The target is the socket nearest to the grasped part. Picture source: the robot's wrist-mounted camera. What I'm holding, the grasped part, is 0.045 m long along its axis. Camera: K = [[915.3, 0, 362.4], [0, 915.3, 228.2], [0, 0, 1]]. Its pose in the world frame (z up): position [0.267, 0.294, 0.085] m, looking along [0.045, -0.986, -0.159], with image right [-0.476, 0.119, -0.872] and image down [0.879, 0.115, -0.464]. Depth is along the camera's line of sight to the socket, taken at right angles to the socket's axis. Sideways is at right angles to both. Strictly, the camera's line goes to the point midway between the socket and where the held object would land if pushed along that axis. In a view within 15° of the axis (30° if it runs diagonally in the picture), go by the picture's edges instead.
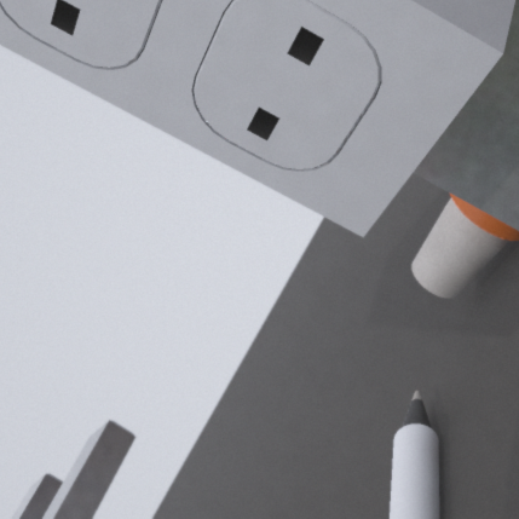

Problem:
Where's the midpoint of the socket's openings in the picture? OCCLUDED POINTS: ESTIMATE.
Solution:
[283, 87]
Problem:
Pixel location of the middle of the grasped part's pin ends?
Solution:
[81, 460]
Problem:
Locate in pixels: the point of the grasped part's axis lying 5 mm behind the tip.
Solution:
[63, 492]
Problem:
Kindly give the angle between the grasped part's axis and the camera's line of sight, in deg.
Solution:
65 degrees
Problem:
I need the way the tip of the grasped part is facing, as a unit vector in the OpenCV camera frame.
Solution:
[0.26, -0.66, 0.71]
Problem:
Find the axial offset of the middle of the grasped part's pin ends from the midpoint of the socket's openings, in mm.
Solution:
82.7 mm
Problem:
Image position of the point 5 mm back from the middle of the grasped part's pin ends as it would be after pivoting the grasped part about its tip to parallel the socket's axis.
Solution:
[64, 493]
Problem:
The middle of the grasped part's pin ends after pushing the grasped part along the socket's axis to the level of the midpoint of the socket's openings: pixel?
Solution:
[267, 105]
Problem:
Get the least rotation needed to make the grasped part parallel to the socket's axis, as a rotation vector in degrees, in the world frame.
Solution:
[-2, 1, 0]
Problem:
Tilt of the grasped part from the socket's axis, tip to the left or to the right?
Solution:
right
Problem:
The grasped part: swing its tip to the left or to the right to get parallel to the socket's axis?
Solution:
left
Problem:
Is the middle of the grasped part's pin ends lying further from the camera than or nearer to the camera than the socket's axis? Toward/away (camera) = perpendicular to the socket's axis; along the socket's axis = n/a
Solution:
further
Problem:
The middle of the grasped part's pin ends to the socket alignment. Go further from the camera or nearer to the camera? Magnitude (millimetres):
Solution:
nearer, 6.0 mm
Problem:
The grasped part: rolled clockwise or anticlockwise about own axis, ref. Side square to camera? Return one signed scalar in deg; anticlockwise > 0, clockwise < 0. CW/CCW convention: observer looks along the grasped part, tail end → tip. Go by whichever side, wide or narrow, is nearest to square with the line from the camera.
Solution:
-10
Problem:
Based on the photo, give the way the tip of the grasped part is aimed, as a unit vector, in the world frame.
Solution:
[-0.67, -0.74, -0.04]
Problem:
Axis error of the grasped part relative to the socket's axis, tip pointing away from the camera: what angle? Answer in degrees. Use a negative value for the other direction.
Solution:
0
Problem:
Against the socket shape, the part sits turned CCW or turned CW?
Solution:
CW
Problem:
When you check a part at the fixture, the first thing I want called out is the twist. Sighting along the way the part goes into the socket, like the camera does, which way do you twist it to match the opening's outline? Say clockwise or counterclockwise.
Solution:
counterclockwise
